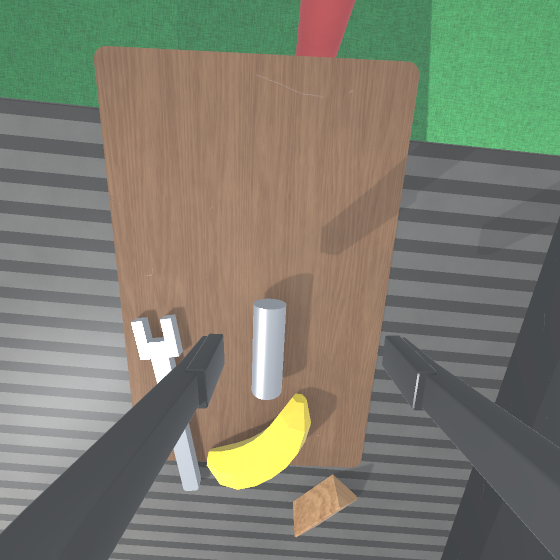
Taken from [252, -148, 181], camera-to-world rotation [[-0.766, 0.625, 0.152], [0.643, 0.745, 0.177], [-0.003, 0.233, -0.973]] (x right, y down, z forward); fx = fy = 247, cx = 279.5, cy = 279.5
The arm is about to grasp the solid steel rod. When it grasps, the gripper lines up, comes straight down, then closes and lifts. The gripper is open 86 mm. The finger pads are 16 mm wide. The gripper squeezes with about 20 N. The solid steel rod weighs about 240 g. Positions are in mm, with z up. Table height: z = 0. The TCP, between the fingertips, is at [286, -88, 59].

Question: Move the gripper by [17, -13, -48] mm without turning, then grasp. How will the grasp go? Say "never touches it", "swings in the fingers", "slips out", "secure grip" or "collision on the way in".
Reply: secure grip

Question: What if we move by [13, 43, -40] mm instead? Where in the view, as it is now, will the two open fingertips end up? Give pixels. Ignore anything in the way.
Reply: [263, 372] and [379, 373]

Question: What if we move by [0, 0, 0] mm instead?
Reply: [224, 349] and [383, 350]

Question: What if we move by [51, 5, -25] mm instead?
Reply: [181, 379] and [308, 380]

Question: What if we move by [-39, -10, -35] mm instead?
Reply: [269, 276] and [401, 277]

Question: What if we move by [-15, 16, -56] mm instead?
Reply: [269, 315] and [381, 316]

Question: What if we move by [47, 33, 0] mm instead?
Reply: [204, 434] and [349, 436]

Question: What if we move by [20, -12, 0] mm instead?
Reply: [181, 355] and [339, 356]
